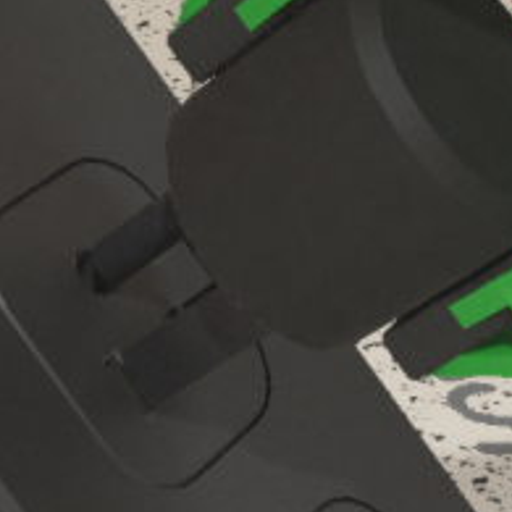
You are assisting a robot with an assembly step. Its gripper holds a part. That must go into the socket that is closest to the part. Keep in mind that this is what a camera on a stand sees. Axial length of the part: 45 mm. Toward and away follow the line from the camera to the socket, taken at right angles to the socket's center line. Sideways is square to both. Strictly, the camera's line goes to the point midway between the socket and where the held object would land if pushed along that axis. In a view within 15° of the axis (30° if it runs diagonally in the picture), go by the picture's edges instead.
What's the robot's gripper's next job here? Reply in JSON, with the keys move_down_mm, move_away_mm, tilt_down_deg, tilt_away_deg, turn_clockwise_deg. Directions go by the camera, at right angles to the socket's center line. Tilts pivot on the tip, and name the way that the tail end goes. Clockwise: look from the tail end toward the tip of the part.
{"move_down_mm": 0.1, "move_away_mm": -0.2, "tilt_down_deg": 0, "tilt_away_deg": 0, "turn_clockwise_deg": 0}
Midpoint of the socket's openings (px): [132, 318]
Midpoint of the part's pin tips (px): [140, 311]
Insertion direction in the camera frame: [-0.59, 0.40, 0.70]
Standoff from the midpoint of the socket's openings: 1.2 mm
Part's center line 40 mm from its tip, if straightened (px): [434, 108]
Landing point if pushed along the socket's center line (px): [133, 317]
